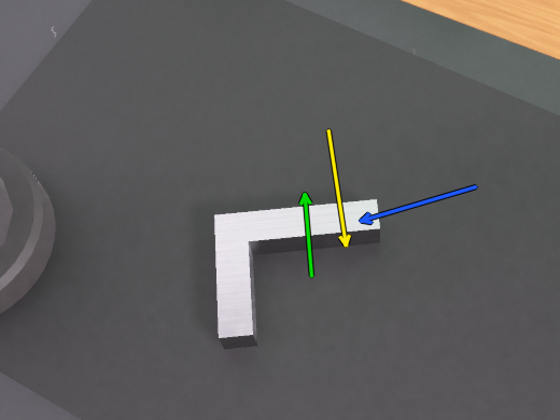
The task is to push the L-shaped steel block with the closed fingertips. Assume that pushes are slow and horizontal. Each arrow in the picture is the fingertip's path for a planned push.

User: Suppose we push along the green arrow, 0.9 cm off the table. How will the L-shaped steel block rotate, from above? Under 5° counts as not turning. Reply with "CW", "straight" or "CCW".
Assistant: CCW

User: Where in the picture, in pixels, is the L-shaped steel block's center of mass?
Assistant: [275, 253]

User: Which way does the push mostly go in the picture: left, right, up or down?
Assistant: up

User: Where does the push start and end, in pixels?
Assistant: From [311, 275] to [304, 194]
